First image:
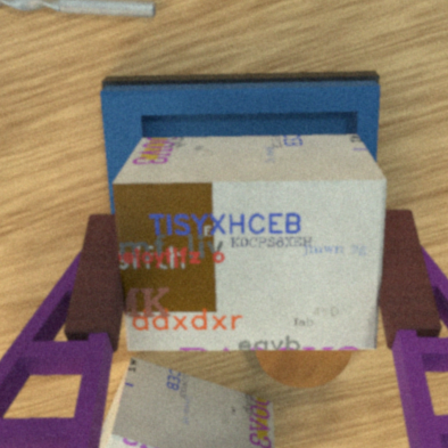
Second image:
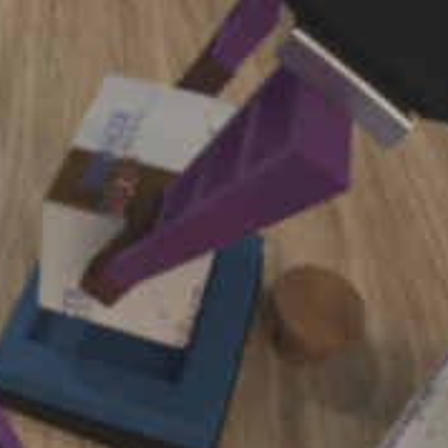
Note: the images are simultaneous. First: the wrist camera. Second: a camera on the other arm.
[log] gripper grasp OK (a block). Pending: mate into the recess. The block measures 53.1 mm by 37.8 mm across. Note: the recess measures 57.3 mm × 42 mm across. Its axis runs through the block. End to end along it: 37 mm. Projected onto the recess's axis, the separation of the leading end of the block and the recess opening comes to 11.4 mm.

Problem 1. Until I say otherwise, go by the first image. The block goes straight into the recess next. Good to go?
Yes. It's lined up and straight, so slide it straight in.
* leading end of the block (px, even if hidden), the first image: [250, 206]
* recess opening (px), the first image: [249, 188]
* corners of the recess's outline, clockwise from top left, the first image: [140, 115], [357, 111], [351, 257], [151, 259]
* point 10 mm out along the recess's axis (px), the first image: [250, 201]
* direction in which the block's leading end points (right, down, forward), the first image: [0.03, -0.32, 0.95]
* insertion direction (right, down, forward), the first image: [0.02, -0.32, 0.95]
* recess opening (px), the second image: [131, 284]
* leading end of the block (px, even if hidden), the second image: [139, 255]
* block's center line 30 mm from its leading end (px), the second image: [151, 168]
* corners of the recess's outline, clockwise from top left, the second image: [89, 200], [223, 235], [178, 386], [23, 338]
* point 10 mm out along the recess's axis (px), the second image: [135, 258]
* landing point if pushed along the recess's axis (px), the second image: [134, 285]
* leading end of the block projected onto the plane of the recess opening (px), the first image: [250, 192]
